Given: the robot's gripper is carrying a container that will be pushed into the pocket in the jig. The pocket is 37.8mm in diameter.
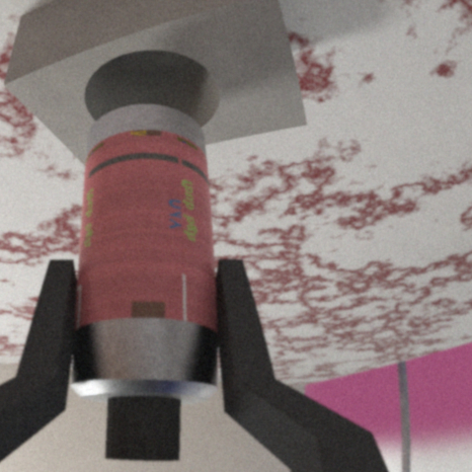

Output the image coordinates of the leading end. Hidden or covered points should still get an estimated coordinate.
[146, 137]

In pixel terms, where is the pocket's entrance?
[152, 100]

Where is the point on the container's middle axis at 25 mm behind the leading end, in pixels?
[146, 224]

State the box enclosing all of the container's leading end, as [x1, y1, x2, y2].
[95, 103, 196, 166]

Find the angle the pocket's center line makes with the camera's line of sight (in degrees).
46

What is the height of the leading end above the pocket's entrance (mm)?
17.0

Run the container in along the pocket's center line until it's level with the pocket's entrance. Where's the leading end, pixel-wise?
[145, 90]

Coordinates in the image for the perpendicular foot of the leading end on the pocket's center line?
[153, 147]

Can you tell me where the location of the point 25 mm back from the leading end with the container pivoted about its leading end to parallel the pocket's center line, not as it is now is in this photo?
[146, 224]

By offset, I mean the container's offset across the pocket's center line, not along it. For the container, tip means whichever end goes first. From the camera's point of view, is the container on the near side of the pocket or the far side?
The near side.
